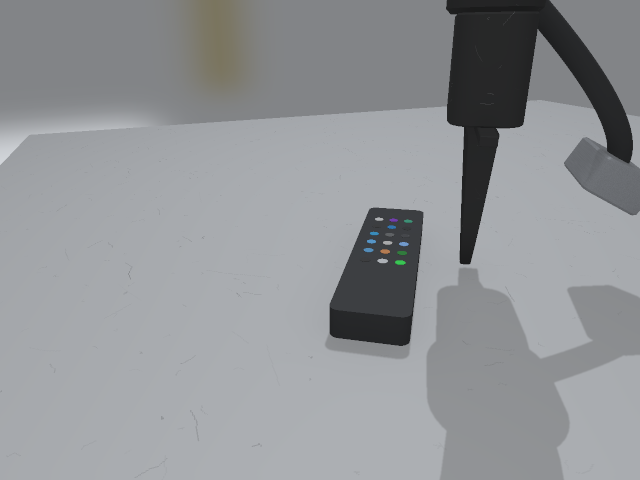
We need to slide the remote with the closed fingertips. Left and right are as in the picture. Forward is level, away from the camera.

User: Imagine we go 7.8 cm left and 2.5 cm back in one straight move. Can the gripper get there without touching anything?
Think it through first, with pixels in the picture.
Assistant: Path of the gripper's tip: (464, 262) to (362, 279)
Height above the table: 0.5 cm to 0.5 cm
After 3.4 cm, a finger hits the remote at (418, 250).
Answer: No
